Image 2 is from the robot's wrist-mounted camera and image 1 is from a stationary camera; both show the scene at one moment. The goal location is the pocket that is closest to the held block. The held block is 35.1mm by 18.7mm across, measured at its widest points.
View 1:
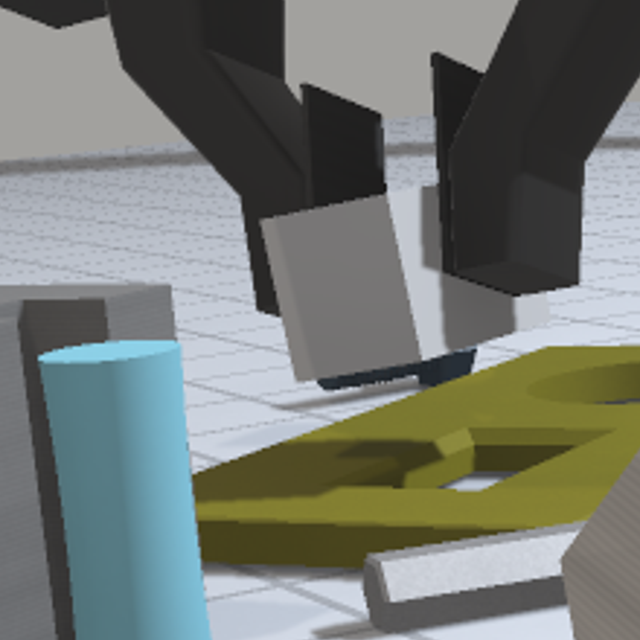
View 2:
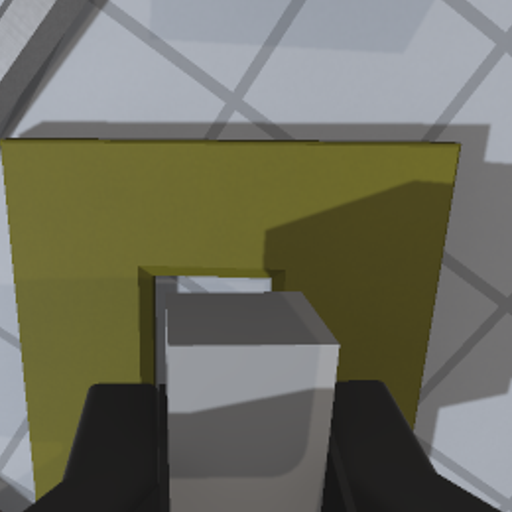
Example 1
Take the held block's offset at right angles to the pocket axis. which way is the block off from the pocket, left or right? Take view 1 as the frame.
left

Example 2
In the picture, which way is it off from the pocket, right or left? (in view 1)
left

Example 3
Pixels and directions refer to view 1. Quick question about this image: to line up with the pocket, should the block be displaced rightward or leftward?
It should be displaced rightward.

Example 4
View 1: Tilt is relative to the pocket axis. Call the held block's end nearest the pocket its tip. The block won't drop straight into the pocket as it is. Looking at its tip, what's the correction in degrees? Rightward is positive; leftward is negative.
-7°

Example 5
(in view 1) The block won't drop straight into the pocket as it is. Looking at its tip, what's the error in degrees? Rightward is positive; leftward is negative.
+7°

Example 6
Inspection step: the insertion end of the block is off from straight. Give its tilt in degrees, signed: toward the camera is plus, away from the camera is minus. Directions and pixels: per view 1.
5°

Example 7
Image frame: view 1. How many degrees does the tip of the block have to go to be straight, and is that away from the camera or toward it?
5°, away from the camera
